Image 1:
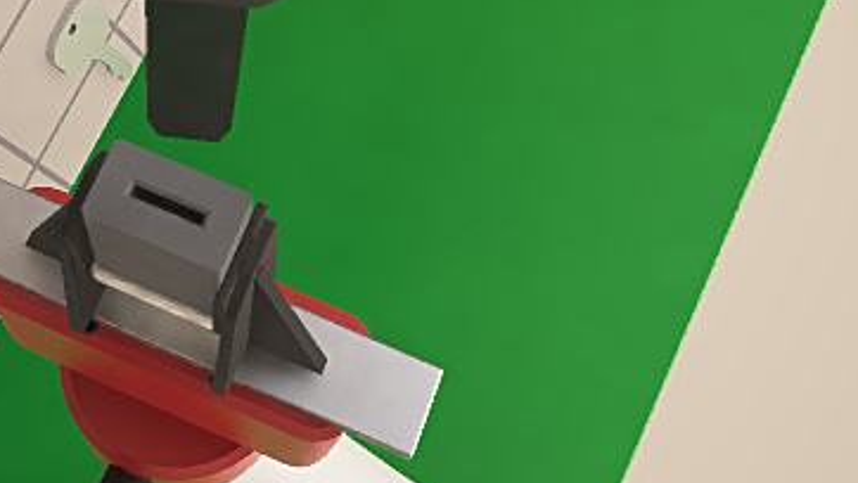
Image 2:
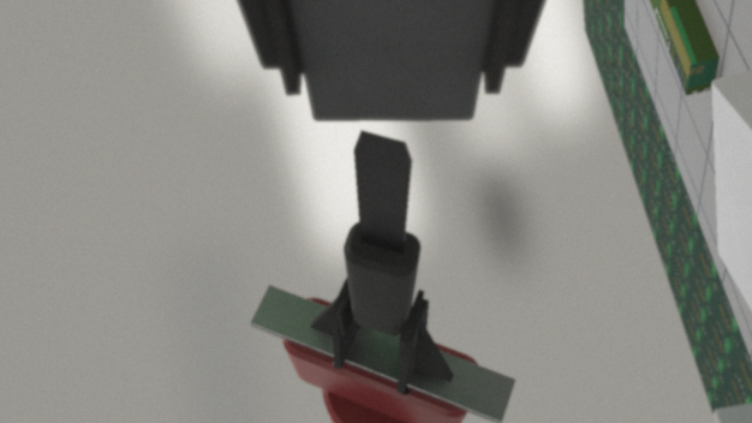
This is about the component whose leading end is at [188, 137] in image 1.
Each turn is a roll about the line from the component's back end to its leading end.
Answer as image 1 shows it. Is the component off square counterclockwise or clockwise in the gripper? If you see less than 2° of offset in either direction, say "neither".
clockwise

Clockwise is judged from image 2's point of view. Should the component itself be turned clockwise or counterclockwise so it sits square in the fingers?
clockwise

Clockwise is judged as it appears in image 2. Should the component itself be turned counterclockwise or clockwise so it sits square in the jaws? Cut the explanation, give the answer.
clockwise

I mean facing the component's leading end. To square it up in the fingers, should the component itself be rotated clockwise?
yes
